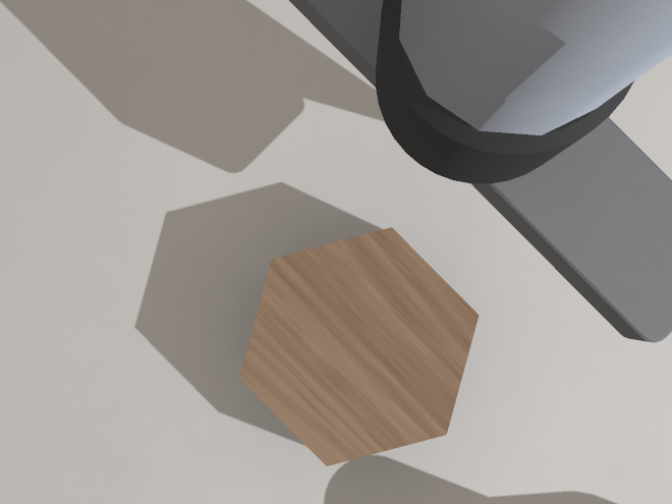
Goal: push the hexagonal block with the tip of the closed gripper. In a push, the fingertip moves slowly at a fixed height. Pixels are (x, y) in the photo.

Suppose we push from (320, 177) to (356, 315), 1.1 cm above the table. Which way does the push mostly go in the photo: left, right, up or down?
down

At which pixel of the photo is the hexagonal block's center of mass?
(359, 344)

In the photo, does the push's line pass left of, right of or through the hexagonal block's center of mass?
Through it

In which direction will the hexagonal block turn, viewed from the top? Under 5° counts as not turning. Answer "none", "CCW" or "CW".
none
